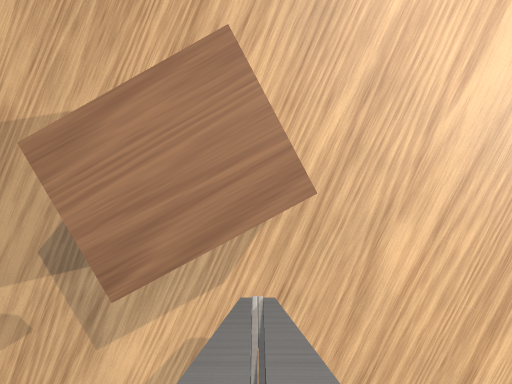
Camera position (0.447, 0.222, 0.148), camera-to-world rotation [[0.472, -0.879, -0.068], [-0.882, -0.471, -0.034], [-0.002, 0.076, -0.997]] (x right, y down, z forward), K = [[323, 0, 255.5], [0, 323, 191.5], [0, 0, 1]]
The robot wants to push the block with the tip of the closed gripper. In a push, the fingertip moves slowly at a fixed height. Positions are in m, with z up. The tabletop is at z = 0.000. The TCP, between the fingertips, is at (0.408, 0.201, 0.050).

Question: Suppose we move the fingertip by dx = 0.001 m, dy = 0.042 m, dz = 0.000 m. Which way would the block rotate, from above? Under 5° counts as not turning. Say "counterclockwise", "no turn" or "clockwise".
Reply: clockwise

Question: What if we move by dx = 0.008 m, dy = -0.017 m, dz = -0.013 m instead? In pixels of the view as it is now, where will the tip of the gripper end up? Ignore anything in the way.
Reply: (312, 293)

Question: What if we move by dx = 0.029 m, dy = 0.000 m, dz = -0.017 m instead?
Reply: (295, 219)

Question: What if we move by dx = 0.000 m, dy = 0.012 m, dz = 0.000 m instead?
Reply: (222, 289)

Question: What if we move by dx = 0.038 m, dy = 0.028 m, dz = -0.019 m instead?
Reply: (239, 159)
